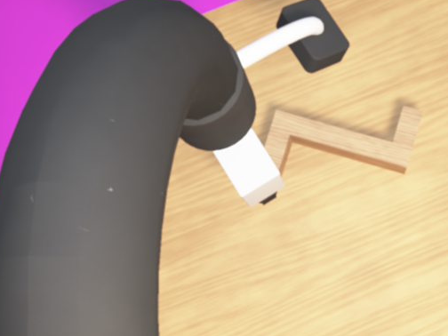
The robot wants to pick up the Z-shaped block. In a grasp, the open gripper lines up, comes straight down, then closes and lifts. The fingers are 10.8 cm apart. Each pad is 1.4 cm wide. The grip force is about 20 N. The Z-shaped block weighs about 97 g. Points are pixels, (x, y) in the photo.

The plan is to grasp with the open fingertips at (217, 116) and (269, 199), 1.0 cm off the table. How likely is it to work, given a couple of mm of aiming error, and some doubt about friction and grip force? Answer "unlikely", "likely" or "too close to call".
unlikely
